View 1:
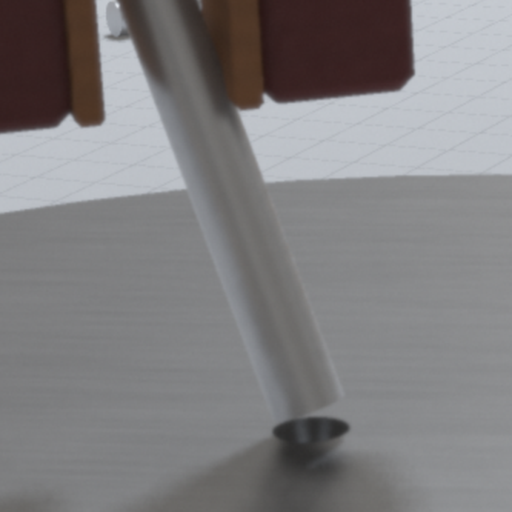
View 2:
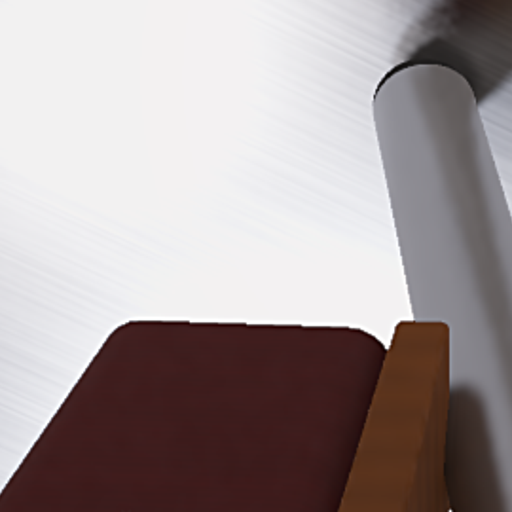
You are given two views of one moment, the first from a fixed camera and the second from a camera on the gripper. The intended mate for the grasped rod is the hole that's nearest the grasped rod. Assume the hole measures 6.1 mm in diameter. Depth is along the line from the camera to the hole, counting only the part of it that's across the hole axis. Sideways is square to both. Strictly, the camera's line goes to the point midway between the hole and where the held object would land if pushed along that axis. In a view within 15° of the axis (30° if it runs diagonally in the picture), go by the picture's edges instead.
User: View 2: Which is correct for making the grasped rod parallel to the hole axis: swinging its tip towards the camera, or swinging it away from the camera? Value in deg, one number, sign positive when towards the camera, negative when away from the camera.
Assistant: -8
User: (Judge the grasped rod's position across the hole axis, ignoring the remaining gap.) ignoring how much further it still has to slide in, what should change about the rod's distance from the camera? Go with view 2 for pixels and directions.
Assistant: make it farther
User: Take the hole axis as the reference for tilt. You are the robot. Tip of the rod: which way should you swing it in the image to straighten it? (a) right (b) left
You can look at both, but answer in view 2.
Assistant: a
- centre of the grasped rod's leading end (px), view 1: [308, 408]
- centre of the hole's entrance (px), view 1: [311, 429]
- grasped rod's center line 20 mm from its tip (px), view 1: [219, 168]
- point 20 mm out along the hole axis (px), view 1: [295, 183]
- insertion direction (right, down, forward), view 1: [0.06, 0.95, 0.29]
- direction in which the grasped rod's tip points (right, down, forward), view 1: [0.35, 0.93, 0.11]
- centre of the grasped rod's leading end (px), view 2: [424, 108]
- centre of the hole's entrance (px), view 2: [424, 108]
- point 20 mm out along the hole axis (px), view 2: [371, 251]
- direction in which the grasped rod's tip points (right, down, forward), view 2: [-0.20, -0.51, 0.83]
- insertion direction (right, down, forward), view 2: [0.04, -0.30, 0.95]
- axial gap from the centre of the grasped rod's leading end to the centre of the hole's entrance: 2.0 mm
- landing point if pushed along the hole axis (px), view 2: [428, 96]
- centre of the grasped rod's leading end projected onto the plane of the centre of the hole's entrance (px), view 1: [310, 432]
